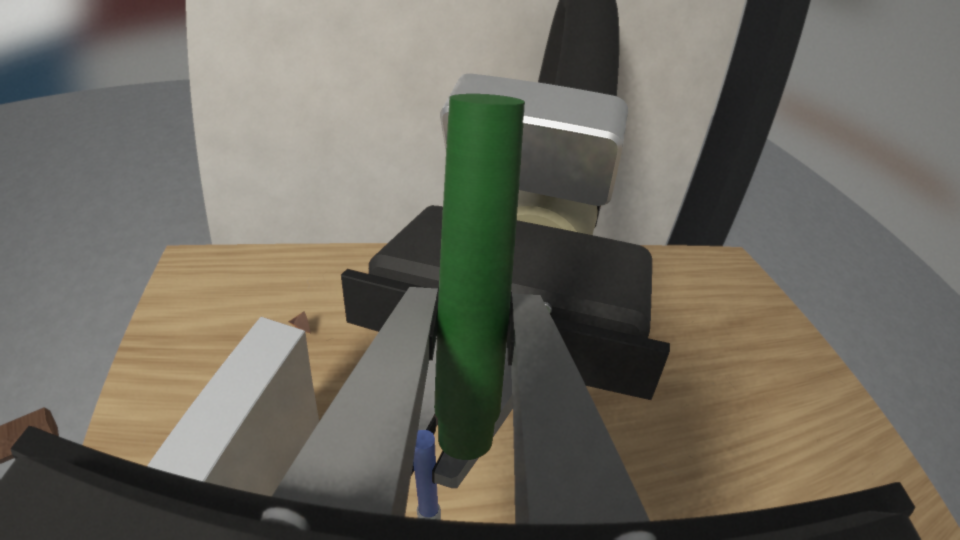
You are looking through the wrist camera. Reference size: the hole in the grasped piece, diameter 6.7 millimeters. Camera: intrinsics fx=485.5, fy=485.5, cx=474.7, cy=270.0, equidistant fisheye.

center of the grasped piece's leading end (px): (465, 440)
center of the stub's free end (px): (422, 439)
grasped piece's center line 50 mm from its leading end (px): (476, 264)
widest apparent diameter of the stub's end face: 24 px
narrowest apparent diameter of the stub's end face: 19 px
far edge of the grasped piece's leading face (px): (463, 420)
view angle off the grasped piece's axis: 41.9 degrees
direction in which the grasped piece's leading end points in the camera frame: [-0.06, 0.88, 0.47]
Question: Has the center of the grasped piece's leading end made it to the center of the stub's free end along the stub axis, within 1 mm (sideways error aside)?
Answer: yes
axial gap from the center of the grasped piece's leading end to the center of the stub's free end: 0.8 mm
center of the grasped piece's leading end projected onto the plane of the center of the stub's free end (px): (465, 442)
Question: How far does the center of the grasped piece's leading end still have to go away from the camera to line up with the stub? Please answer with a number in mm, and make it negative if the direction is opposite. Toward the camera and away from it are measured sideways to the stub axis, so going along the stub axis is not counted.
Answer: +1.1
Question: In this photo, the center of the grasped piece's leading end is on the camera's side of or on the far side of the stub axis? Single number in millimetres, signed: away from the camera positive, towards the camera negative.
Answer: -1.1
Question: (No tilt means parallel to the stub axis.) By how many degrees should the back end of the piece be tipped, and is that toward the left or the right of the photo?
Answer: 1.6°, toward the left.
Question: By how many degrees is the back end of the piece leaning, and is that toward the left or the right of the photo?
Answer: 1.6°, toward the right.
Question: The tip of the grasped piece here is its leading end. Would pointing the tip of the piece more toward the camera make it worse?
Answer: Yes
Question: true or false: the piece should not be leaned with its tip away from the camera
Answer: false
